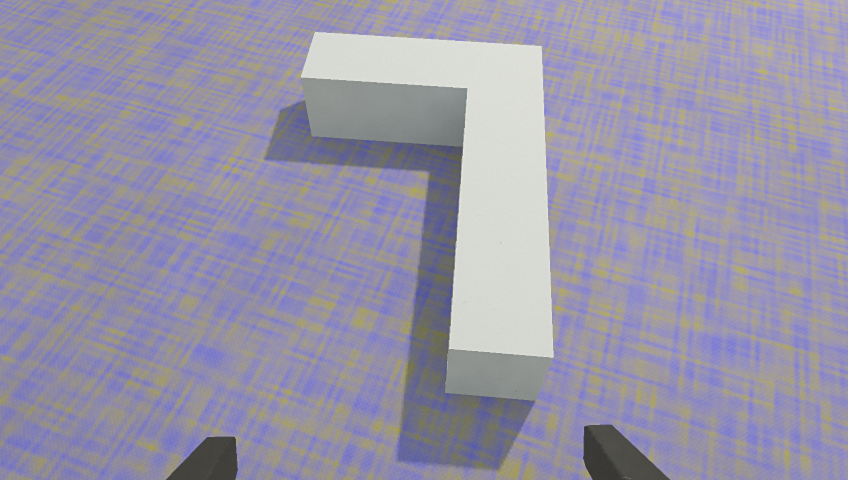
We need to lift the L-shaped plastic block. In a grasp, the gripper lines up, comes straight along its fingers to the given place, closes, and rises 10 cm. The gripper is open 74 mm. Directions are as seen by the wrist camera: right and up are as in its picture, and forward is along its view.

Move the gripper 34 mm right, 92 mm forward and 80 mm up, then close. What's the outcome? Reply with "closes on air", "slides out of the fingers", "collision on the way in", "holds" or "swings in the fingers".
holds
